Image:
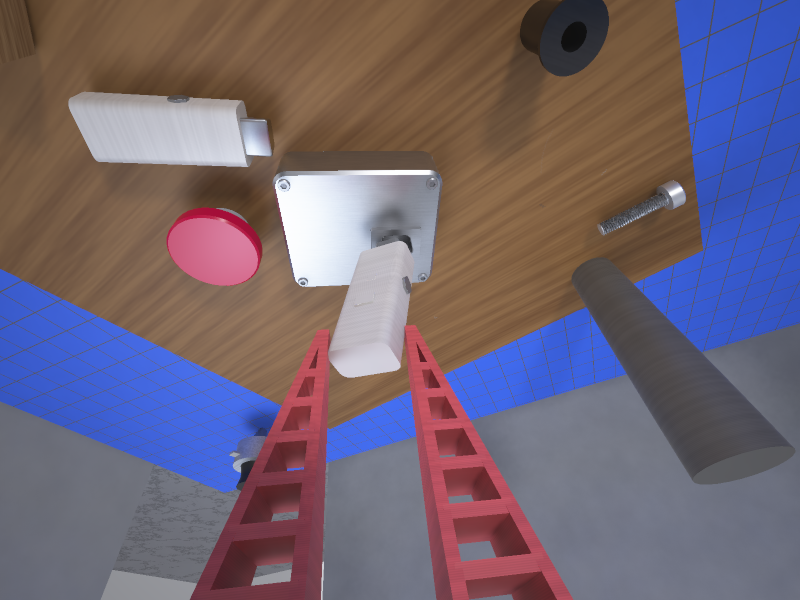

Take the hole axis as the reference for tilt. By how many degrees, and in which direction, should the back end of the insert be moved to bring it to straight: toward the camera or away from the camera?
2°, away from the camera

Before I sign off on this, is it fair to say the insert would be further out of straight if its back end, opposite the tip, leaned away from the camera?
No

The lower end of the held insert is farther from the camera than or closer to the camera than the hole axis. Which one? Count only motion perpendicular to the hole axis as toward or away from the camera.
closer

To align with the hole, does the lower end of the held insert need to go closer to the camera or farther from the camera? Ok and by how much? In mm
farther, 1.6 mm

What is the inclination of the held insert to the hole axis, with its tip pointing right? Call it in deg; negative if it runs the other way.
12

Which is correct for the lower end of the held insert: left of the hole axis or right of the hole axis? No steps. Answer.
left

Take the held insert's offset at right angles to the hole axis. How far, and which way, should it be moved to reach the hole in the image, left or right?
3.2 mm right

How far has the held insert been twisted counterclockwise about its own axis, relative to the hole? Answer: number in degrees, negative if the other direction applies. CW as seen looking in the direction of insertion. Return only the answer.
25

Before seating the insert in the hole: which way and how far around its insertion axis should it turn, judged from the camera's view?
clockwise 25°

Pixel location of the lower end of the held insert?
[389, 246]

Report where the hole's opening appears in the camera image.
[396, 245]

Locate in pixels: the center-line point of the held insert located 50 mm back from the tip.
[373, 317]

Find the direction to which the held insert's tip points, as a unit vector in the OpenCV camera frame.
[0.11, -0.68, 0.73]

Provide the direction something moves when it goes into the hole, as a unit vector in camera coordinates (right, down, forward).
[-0.10, -0.68, 0.73]

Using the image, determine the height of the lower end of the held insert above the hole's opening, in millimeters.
2.9 mm

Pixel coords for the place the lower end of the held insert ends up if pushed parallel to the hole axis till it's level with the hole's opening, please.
[389, 243]
